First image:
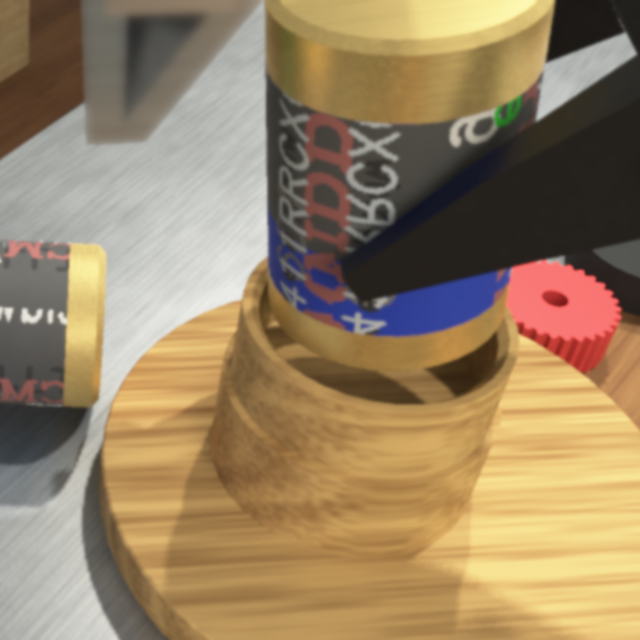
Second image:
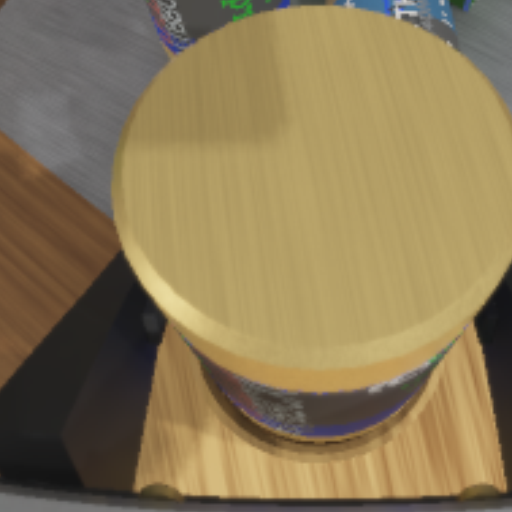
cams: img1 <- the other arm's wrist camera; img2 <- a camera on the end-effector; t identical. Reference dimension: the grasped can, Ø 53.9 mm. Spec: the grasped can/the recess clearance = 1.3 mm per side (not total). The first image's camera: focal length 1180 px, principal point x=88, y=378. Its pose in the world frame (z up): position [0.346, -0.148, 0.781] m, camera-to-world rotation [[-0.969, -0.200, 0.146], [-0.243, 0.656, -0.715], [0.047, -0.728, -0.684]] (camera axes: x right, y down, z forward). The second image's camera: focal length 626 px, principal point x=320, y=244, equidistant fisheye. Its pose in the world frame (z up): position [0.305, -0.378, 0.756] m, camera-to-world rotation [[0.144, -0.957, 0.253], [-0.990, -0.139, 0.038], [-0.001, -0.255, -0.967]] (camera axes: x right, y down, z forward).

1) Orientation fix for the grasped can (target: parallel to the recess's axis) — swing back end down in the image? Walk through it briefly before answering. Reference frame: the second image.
Leading end at x=320, y=329
50 mm back along its center line: x=320, y=242
If it were straight, that would be at x=319, y=290
The difference has a component of 48.8 px up in the image
At about 6.08 px/mm, that's 48.8 / 6.08 = 8.0 mm
Its back end leans asin(8.0 / 50) = 9° that way, so its leading end points down in the image
Answer: Yes

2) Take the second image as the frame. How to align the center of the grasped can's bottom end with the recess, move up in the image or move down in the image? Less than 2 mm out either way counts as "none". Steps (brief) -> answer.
Leading end at x=320, y=329, recess at x=317, y=329
Gap along the axis ≈ 4.2 mm
Pushed straight in, it lands at x=320, y=331
Its miss has a component of 1.8 px down in the image
Scale that way ≈ 4.08 px/mm
Offset = 1.8 / 4.08 = 0.4 mm
Answer: none
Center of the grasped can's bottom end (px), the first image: x=384, y=299
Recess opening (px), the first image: x=379, y=315
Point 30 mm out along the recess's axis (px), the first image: x=408, y=210
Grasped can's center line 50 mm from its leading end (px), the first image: x=398, y=110
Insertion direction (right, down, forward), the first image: [-0.05, 0.73, 0.68]
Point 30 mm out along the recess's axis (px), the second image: x=316, y=310
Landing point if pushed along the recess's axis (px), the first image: x=380, y=313

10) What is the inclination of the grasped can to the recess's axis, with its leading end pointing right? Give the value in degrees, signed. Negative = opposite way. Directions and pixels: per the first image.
+9

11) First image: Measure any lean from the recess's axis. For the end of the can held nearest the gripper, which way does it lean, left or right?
left
